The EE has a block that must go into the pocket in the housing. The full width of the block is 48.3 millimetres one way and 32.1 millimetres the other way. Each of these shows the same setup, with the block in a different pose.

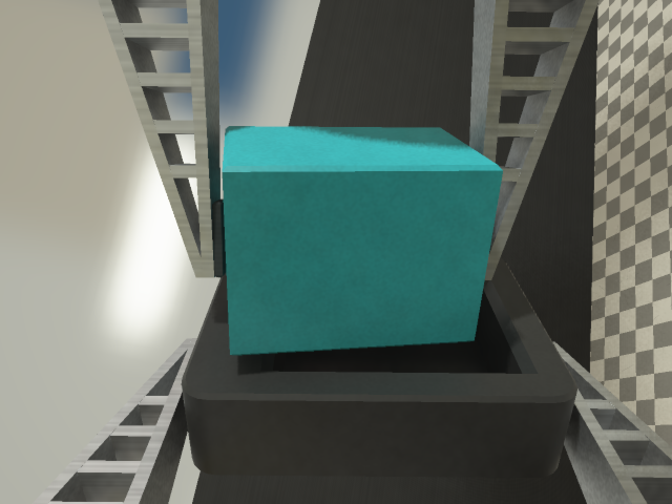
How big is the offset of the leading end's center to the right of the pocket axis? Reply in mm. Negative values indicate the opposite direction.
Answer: -11
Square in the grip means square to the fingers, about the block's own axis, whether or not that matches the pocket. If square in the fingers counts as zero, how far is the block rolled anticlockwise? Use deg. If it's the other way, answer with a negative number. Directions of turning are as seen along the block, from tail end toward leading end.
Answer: +9
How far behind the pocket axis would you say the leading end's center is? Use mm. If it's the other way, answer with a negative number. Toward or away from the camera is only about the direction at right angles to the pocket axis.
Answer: -2
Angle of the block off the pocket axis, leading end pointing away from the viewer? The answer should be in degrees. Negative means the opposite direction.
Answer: -2
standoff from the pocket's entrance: 3 mm

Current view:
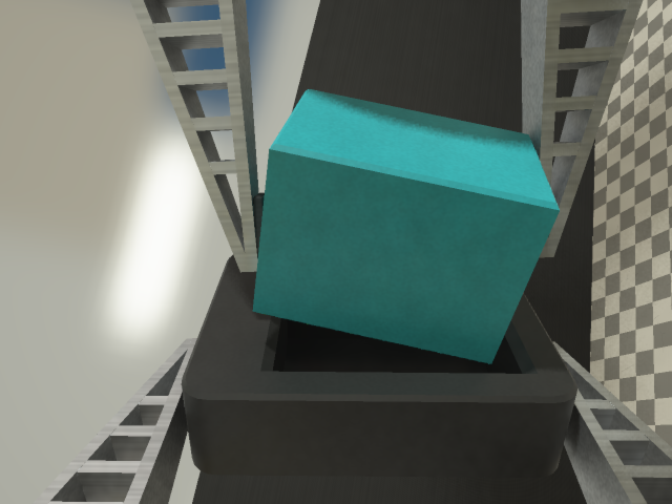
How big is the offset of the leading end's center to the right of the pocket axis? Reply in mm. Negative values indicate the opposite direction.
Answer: -3
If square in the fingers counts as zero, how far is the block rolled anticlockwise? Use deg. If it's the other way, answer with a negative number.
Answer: -9
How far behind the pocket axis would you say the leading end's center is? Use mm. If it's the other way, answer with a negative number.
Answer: +2
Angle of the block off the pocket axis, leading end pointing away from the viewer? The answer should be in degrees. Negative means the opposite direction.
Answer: +7
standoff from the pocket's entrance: 6 mm

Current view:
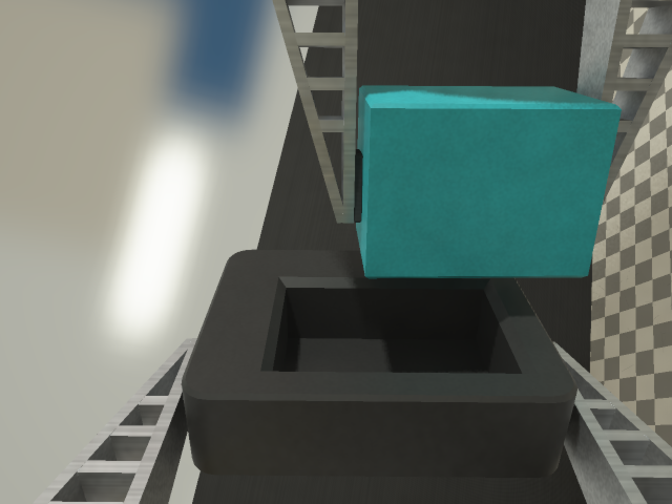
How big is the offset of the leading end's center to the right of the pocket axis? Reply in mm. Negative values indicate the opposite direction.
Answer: +14
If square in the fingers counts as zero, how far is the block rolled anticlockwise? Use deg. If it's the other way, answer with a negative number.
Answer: 0
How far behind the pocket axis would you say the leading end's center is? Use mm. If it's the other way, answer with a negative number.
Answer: +19
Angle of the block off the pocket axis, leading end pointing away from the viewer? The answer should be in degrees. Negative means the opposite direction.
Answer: -4
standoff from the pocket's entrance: 9 mm
